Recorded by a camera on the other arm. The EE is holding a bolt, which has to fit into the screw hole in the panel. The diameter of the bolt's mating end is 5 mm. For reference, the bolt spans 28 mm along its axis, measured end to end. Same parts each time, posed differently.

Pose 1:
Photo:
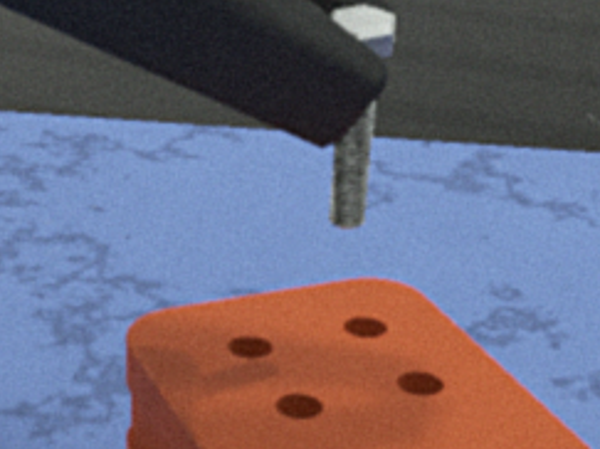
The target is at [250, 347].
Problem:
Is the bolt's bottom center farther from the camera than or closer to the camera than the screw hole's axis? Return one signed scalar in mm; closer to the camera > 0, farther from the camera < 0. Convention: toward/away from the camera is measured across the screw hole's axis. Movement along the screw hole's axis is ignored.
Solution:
+0.6
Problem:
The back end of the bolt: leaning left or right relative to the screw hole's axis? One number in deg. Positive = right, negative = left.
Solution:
-1
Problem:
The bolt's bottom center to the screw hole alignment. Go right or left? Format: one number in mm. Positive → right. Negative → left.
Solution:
-12.0
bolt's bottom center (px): [346, 220]
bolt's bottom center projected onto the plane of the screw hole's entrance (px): [335, 354]

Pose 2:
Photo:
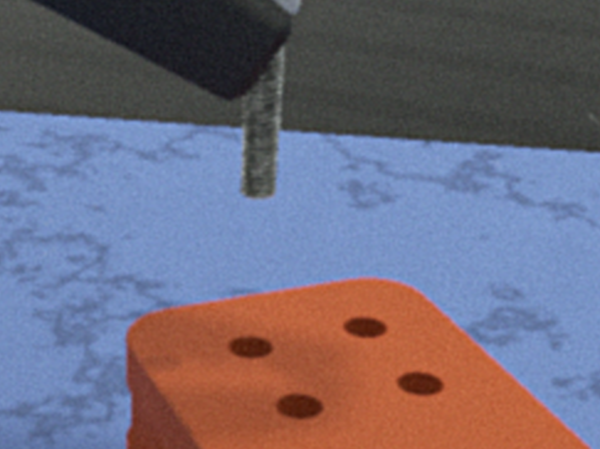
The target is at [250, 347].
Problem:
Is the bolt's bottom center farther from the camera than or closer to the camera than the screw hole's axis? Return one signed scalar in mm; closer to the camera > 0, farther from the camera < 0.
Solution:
0.0
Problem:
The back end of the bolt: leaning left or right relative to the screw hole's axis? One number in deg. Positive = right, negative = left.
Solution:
0
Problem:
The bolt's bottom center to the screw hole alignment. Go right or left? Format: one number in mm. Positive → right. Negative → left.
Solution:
0.0
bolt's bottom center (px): [257, 193]
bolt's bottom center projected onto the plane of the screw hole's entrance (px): [250, 347]

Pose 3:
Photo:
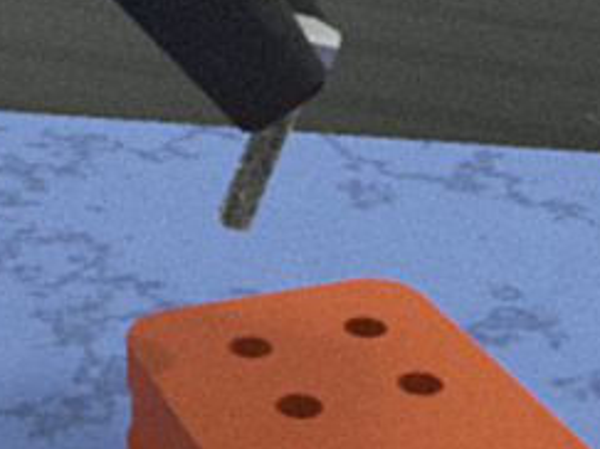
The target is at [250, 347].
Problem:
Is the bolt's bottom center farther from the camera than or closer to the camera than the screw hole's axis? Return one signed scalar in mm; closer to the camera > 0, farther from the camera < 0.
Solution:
+0.5
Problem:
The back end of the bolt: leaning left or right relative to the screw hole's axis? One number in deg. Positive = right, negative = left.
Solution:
+18
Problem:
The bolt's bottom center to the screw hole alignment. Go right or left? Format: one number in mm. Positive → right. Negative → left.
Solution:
+3.2
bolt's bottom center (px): [232, 223]
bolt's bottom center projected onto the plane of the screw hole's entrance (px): [227, 347]

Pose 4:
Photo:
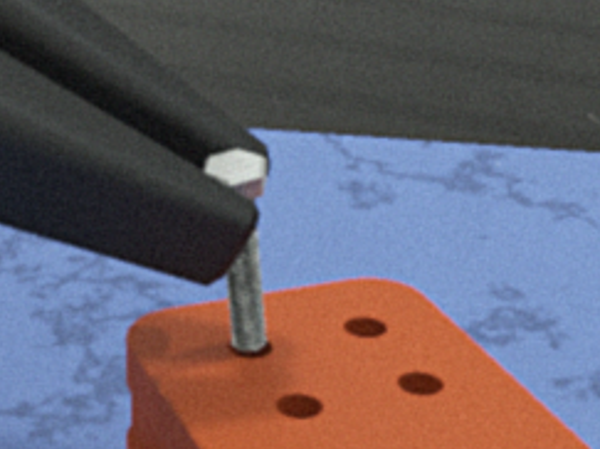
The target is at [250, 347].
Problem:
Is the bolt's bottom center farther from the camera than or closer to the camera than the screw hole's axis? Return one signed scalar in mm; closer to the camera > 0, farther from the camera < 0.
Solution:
-0.3
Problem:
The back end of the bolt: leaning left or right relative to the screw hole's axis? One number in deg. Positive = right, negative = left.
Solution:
-6
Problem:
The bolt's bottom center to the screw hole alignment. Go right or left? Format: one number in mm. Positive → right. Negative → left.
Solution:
+0.2
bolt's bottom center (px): [249, 341]
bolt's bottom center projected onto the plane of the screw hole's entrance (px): [249, 346]

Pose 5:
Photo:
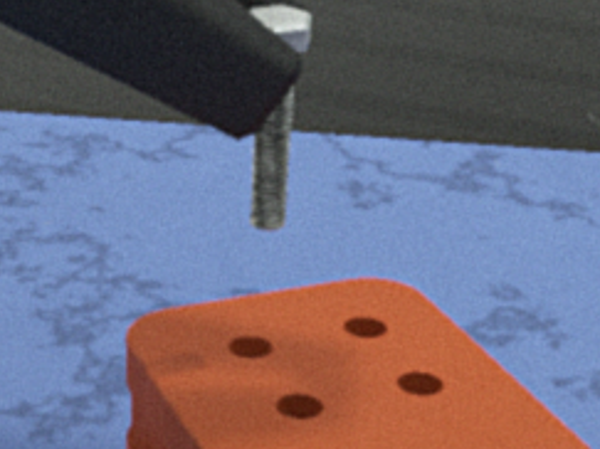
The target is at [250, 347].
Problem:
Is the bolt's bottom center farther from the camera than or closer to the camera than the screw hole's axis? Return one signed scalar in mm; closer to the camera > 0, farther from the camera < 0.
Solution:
+0.2
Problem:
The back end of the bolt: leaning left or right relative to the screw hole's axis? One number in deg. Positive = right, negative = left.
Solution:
0
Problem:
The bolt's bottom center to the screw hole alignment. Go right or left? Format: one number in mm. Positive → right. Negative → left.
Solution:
-1.5
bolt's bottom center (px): [267, 223]
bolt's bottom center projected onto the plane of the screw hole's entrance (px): [260, 348]

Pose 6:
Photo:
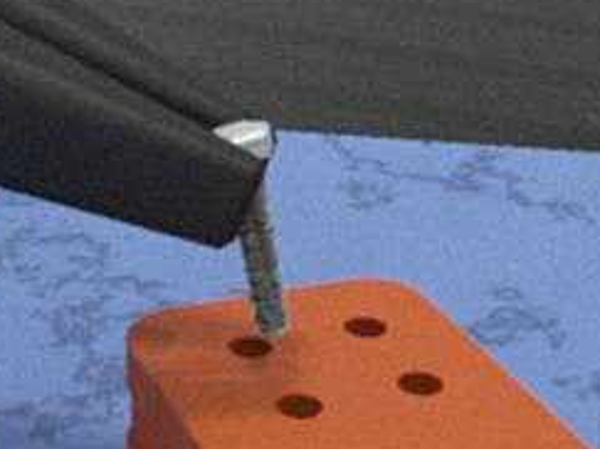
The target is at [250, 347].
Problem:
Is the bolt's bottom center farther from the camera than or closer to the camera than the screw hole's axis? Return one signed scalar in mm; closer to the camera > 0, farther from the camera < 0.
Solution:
+3.2
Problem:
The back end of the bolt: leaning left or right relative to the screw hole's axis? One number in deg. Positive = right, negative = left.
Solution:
-12
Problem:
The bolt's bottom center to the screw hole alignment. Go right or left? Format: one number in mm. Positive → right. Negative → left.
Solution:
-3.0
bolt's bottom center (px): [273, 329]
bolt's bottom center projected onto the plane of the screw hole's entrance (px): [271, 359]
